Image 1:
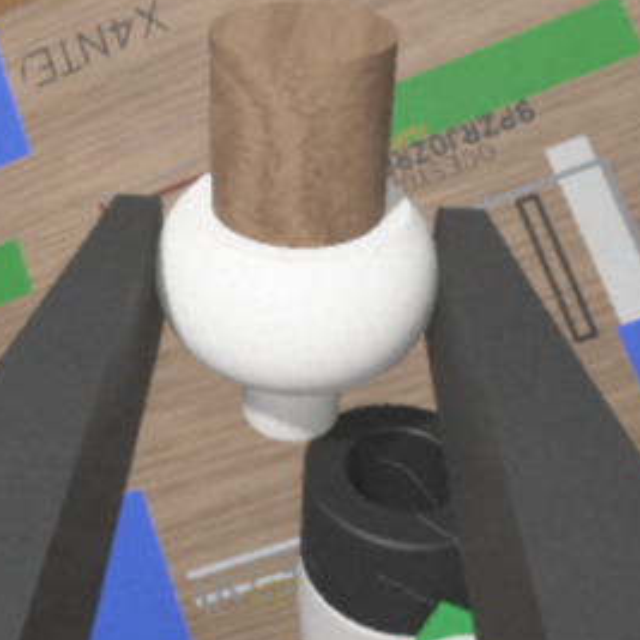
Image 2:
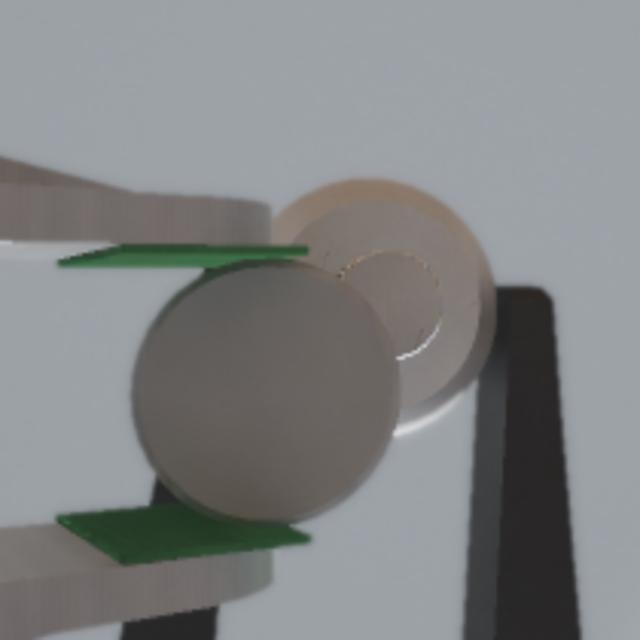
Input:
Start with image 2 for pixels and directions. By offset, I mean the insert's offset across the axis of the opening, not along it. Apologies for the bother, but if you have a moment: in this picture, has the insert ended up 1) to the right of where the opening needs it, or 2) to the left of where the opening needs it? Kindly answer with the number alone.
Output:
1
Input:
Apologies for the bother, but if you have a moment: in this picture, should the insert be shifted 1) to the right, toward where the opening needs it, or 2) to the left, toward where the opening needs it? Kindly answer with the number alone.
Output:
2
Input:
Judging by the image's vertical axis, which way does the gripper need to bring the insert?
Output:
Down
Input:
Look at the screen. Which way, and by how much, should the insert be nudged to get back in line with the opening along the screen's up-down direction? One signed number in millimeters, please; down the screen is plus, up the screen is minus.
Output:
+7.1 mm
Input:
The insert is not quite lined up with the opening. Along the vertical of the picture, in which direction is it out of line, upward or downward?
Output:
Upward
